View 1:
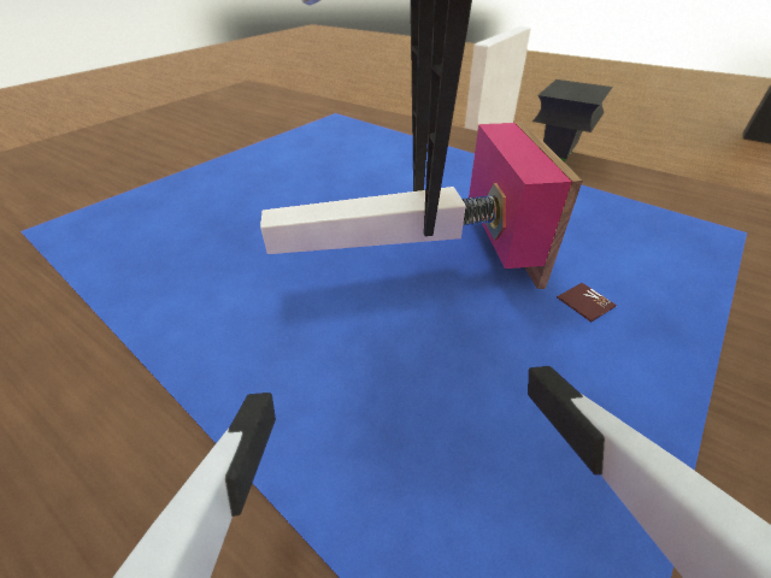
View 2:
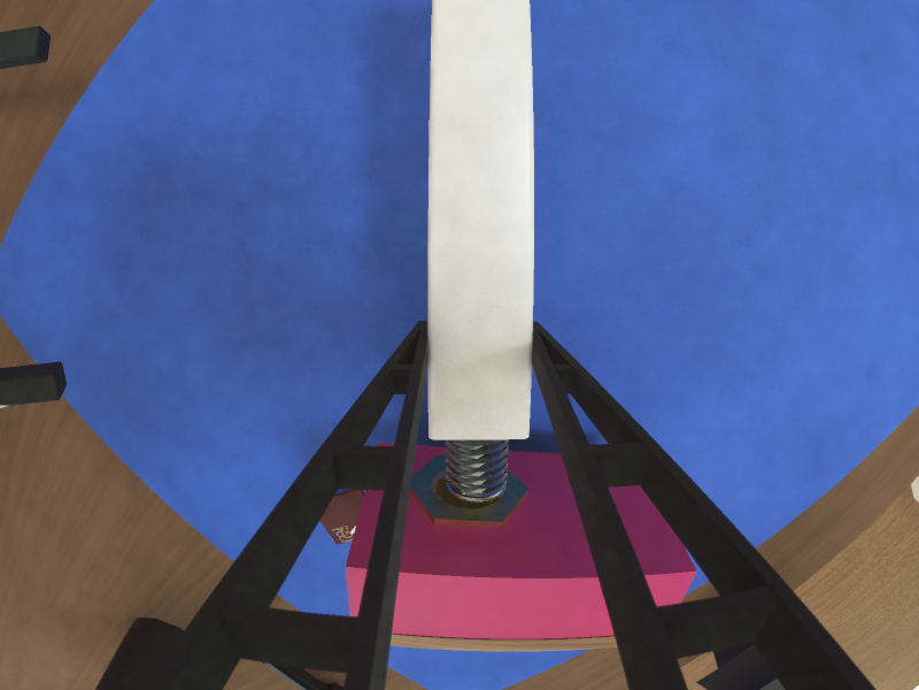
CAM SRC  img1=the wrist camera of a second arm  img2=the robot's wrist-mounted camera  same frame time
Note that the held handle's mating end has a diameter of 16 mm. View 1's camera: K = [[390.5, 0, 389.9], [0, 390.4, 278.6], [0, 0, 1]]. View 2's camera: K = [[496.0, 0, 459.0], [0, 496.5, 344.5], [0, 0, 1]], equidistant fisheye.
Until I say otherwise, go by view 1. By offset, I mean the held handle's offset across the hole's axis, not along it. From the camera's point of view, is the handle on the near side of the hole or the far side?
The far side.

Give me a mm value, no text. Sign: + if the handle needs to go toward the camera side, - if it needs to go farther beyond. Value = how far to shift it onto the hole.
1.4

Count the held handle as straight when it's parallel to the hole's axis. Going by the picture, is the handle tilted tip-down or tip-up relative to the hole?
tip-up

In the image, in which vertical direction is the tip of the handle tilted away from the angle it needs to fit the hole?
Up

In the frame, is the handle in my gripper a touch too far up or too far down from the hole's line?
up

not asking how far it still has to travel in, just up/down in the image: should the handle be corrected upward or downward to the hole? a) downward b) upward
a

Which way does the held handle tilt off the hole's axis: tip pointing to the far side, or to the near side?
Far side

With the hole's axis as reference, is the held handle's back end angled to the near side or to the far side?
Near side
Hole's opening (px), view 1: (494, 212)
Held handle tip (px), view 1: (491, 209)
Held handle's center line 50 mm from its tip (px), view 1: (406, 217)
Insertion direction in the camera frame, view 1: [0.99, -0.08, 0.07]
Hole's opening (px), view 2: (467, 485)
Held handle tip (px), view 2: (476, 484)
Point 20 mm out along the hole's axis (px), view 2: (474, 419)
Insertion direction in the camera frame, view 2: [-0.08, 0.93, 0.35]
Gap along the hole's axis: 1.0 mm
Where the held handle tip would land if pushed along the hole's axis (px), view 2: (476, 488)
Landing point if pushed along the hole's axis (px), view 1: (493, 209)

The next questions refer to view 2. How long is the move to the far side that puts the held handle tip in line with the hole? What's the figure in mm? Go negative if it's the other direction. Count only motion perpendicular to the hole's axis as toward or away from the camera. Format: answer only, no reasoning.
+0.6

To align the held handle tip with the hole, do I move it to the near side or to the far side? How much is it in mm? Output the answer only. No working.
Far side, 0.6 mm
